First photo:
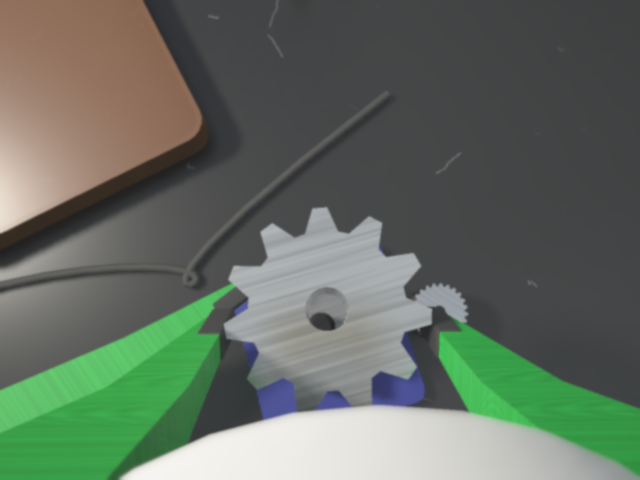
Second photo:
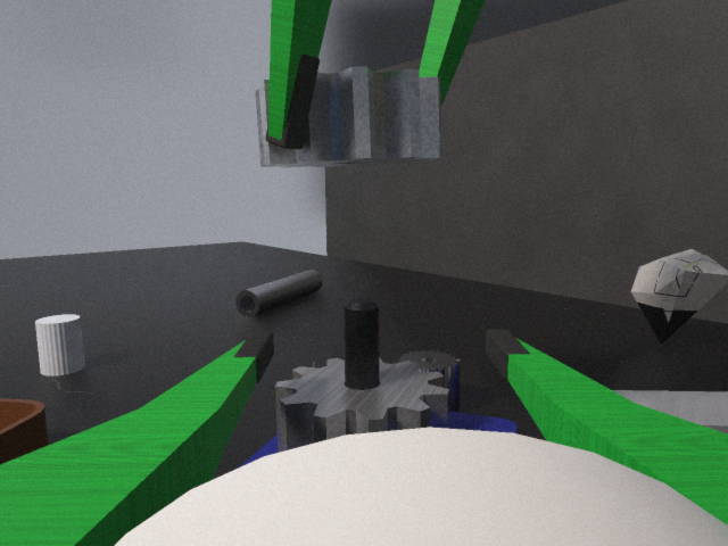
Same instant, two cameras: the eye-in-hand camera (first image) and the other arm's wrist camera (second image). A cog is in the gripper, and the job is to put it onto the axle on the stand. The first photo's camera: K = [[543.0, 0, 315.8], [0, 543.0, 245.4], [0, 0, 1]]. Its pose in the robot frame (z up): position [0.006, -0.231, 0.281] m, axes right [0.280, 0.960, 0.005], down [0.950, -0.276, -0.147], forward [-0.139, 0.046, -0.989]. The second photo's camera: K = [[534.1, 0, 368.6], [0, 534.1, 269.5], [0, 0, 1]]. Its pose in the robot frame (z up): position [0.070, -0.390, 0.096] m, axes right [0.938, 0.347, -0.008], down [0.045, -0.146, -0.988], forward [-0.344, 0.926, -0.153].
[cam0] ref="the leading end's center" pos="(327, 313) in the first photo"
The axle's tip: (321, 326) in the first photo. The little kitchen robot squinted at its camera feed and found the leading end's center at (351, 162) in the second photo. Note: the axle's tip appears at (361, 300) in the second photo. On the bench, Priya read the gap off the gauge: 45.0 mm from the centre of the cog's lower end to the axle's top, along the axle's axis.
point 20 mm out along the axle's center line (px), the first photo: (322, 326)
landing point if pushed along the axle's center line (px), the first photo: (324, 315)
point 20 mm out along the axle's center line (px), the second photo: (360, 240)
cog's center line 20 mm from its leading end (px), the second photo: (348, 99)
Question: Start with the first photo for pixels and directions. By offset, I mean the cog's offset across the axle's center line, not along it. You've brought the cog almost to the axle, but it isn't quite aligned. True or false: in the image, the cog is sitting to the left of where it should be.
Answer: False
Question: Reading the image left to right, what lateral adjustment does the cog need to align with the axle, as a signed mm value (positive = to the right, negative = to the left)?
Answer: -1 mm
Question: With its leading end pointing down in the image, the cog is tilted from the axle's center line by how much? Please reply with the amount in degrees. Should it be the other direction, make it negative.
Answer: 1
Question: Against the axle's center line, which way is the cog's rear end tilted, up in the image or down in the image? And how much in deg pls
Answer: up, 1 deg
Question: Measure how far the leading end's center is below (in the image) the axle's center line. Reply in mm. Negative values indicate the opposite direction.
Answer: -4
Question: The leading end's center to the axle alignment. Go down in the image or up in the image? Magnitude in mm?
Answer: down, 4 mm
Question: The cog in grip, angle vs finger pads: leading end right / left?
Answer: right
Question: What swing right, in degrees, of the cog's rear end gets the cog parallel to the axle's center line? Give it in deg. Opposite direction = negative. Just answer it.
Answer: 2
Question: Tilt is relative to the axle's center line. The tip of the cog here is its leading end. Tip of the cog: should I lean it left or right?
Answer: Left.
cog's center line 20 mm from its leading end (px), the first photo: (327, 309)
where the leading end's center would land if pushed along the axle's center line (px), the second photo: (353, 298)
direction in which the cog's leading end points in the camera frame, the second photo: [0.04, 0.99, 0.16]
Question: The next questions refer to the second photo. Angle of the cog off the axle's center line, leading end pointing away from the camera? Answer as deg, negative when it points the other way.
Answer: 0
